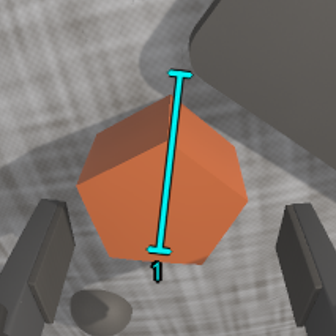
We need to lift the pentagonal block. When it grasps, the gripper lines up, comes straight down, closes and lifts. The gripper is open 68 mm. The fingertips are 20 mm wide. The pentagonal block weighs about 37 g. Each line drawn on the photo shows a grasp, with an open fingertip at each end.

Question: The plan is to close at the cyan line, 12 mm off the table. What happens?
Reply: It's held firmly, and lifts cleanly.
